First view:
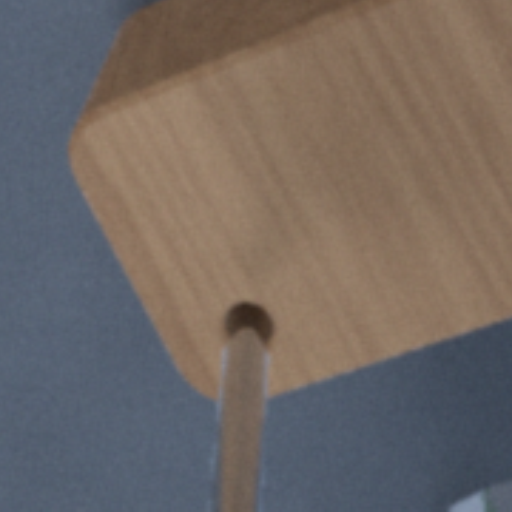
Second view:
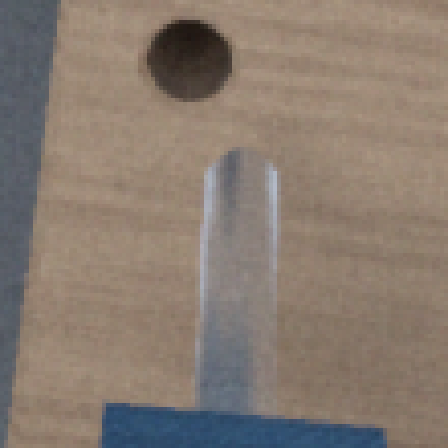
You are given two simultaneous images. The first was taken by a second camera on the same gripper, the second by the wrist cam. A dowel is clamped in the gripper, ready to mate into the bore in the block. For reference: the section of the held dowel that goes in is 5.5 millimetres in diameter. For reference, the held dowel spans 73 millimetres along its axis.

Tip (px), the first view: (247, 338)
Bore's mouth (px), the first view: (248, 328)
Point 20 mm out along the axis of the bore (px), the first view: (221, 467)
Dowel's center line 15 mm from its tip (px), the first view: (239, 435)
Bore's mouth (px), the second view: (189, 63)
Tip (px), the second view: (242, 161)
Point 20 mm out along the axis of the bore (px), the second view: (172, 156)
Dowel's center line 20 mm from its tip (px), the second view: (238, 304)
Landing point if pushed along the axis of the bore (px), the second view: (247, 121)
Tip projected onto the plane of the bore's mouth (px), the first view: (257, 285)
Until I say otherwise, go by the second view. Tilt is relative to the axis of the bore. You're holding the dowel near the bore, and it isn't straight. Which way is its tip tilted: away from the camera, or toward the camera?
toward
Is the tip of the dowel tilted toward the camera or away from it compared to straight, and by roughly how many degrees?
Toward the camera, 8°
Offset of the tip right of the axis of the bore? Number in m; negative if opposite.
0.005
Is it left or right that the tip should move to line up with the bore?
Left
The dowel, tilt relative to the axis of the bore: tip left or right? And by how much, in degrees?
3° left
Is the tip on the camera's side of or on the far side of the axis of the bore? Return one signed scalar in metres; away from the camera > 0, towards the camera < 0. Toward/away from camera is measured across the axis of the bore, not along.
0.004
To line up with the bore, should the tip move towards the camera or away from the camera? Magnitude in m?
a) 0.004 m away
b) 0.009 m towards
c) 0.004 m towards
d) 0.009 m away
c
